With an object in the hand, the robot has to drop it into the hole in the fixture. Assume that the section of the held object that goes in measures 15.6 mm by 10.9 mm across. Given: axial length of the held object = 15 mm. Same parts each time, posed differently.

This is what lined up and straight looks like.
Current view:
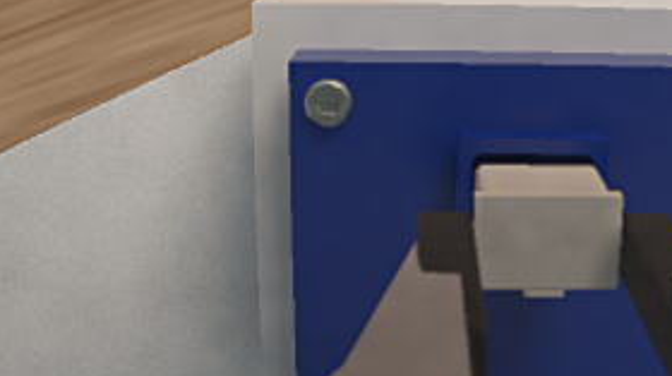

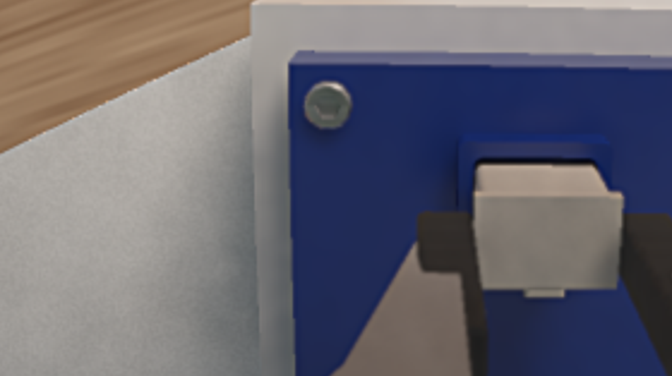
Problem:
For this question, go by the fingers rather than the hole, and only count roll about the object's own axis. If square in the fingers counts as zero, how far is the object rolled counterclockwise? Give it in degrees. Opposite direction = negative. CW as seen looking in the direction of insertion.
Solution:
0
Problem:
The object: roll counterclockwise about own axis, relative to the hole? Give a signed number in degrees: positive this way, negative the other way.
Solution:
0

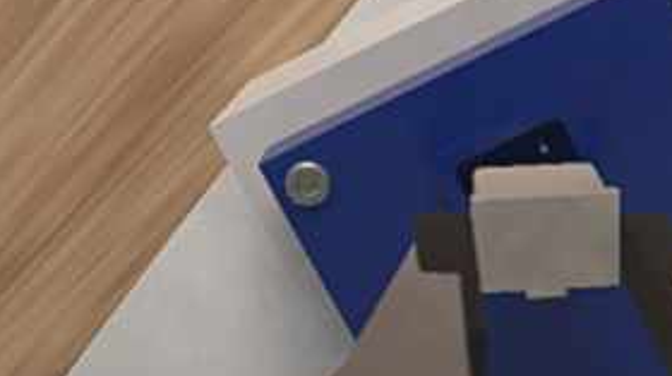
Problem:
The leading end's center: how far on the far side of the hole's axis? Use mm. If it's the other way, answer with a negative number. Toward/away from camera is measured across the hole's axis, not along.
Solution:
2
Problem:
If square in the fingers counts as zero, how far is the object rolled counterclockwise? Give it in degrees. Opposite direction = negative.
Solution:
3
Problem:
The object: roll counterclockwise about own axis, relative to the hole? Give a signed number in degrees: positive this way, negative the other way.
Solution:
-24

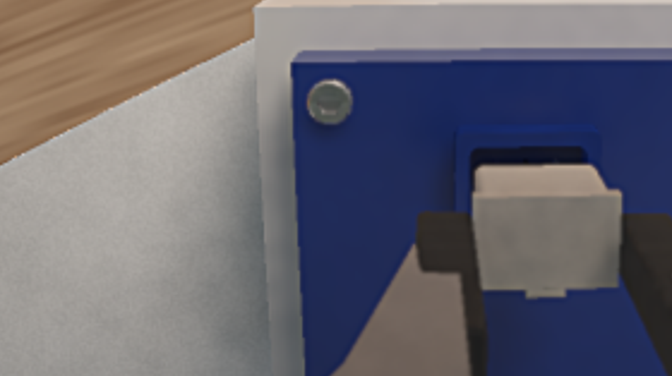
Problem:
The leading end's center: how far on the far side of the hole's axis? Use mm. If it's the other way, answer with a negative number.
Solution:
0
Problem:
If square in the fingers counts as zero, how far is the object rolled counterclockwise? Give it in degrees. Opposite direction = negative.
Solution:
1
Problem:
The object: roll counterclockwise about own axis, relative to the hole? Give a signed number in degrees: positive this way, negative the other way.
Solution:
0

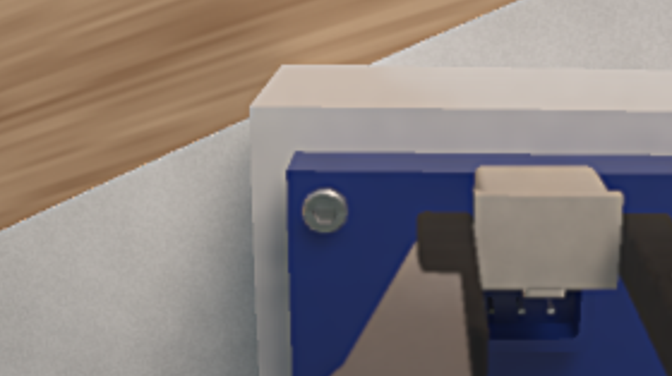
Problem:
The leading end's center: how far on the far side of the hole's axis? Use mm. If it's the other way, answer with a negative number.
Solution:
-14
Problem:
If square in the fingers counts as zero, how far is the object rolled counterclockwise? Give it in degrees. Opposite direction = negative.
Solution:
0
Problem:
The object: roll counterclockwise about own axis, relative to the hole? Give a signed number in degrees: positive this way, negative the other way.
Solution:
0

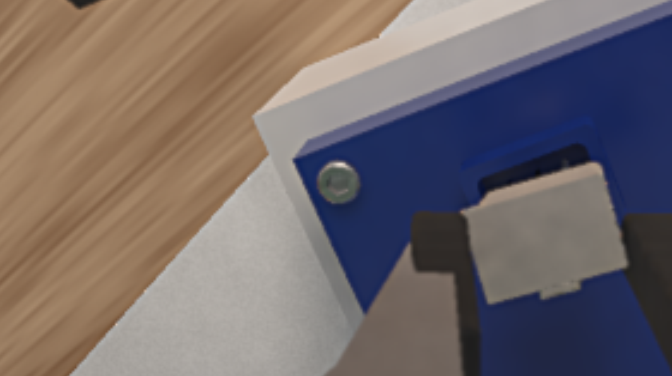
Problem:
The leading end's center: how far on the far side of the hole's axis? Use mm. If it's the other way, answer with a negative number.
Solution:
-1
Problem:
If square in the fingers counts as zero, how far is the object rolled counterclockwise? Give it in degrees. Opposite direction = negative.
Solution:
18
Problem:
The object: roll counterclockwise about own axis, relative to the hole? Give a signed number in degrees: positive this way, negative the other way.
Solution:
-4

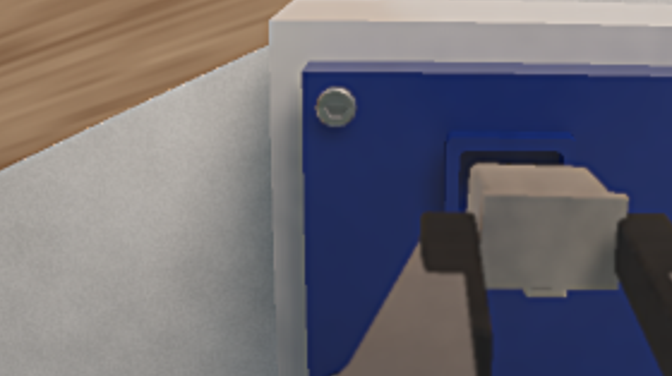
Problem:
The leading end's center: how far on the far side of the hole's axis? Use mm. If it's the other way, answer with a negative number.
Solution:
-5
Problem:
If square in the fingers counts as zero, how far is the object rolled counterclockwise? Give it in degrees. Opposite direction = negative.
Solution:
-3
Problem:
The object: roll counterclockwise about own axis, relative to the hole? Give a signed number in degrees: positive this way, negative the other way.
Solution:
-3

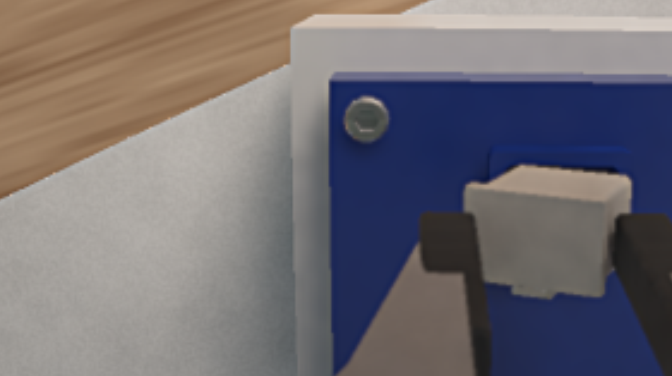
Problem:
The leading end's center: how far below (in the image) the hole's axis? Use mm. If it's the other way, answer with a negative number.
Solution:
-2
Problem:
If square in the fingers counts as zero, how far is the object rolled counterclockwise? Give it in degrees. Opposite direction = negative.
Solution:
0
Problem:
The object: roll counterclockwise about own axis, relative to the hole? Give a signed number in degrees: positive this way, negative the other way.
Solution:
0
